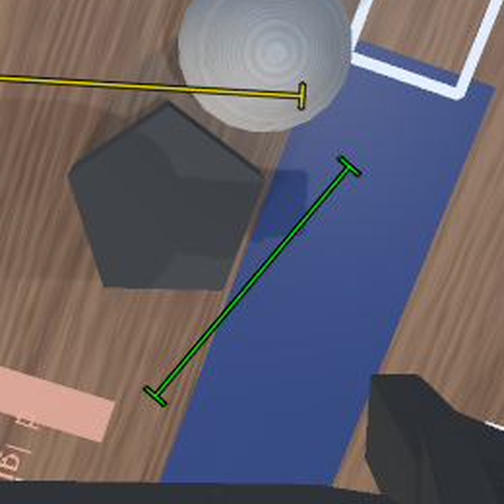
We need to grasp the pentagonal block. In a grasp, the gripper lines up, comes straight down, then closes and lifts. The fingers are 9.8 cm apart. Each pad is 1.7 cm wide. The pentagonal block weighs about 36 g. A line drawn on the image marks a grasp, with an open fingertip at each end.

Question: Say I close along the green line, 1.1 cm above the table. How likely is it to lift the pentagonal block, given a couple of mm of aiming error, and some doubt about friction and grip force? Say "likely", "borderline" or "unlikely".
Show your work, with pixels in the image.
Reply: Open fingertips: [155, 396] and [349, 166]
Way in: clear.
The fingers overlap it by 0.5 cm from their tips.
They only catch its edge, so the first finger pushes it aside.
Answer: unlikely
